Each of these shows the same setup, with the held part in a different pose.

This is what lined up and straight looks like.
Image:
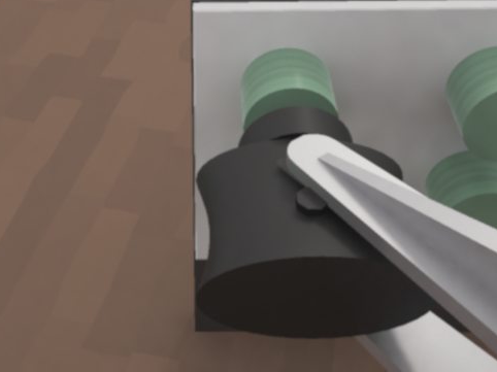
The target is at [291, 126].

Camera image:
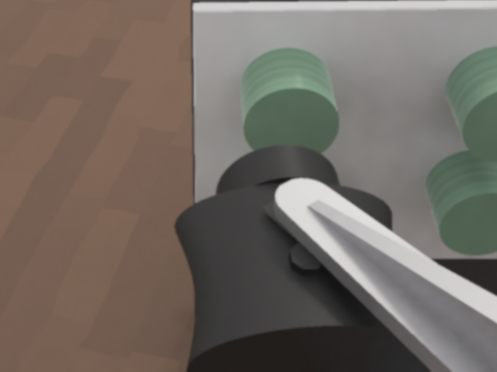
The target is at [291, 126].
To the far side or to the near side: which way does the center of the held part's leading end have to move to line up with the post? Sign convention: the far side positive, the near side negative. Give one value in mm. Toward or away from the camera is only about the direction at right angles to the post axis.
2.1
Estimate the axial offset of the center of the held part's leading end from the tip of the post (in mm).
25.1

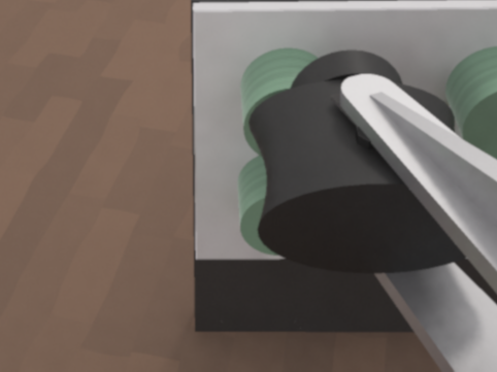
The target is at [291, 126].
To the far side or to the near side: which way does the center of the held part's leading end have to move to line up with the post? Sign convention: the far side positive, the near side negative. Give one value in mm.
6.3
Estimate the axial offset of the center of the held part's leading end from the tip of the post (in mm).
0.4

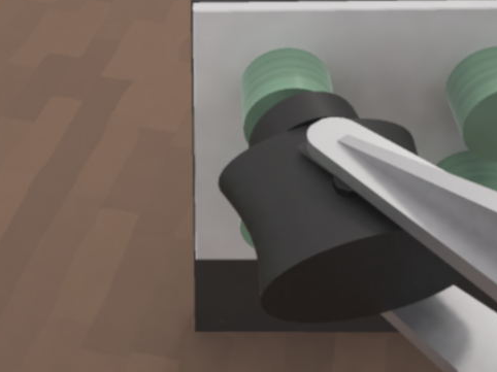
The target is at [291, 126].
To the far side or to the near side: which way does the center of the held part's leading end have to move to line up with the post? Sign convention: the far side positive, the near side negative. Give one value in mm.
1.0
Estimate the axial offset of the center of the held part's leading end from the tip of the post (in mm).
6.1

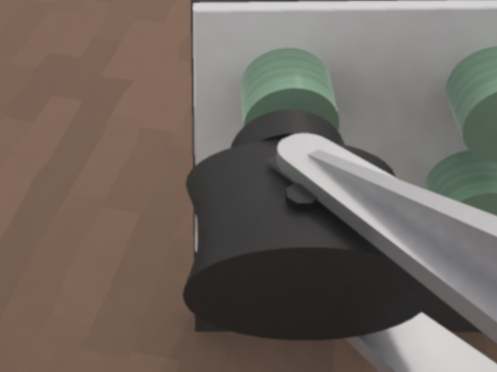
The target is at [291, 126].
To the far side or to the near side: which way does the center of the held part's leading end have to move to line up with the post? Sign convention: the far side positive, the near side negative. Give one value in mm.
0.9
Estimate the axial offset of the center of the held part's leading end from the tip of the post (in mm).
13.1

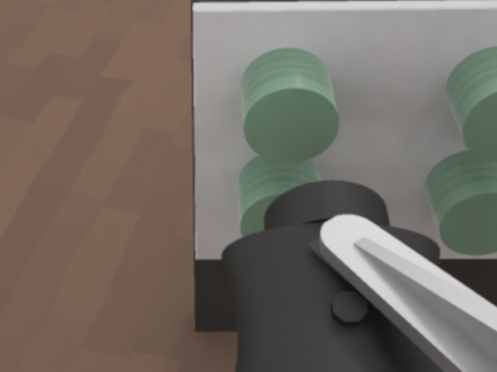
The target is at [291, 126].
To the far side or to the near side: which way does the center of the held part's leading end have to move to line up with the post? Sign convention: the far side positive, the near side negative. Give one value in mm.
-5.6
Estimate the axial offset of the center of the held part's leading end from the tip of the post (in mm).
28.5

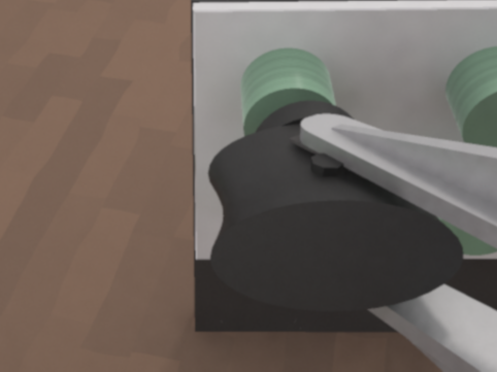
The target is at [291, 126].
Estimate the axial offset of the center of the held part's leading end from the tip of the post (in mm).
11.3

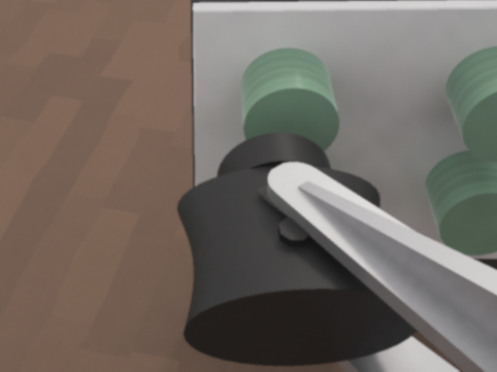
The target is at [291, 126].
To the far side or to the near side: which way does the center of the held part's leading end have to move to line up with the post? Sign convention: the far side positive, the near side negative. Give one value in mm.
-5.4
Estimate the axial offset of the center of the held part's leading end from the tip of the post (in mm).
12.0
